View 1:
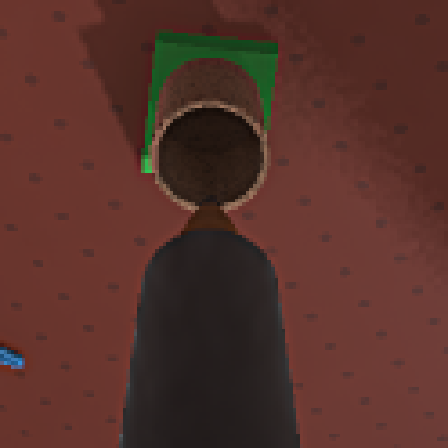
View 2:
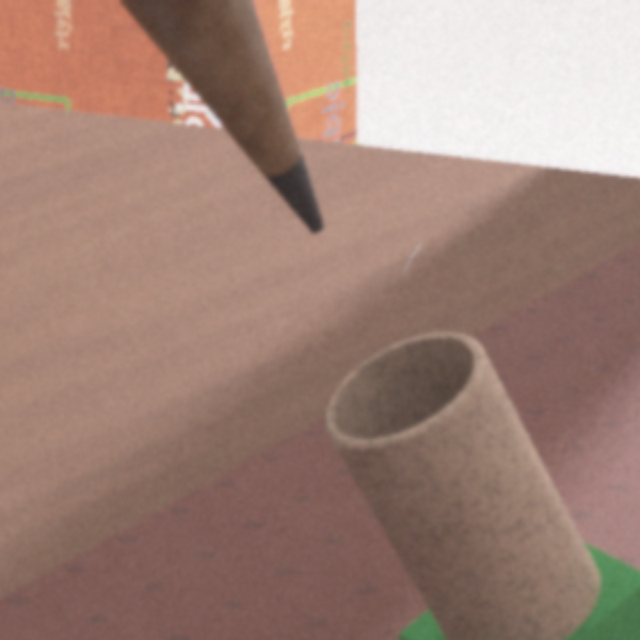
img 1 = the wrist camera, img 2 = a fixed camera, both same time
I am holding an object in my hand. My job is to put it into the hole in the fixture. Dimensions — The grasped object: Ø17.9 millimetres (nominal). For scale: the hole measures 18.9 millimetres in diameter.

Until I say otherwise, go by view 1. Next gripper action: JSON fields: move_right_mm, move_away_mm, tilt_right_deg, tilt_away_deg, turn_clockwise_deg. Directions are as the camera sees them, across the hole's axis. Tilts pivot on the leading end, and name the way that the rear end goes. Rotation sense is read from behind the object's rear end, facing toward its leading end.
{"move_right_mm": 0.0, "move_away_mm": -0.2, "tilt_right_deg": 0, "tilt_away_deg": 0, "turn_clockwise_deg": 0}
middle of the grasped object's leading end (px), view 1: (209, 200)
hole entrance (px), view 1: (209, 157)
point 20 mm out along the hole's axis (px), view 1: (209, 191)
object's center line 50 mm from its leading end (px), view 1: (209, 322)
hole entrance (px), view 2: (402, 387)
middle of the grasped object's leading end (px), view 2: (318, 229)
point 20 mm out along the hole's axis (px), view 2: (332, 259)
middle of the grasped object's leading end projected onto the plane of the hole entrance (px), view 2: (403, 386)
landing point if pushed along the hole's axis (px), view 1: (209, 158)
